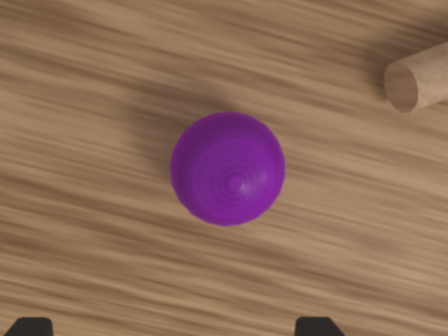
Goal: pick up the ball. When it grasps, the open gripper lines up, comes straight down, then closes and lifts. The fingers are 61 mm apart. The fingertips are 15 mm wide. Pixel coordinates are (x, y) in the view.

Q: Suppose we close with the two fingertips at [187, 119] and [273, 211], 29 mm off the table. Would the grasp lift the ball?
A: Yes
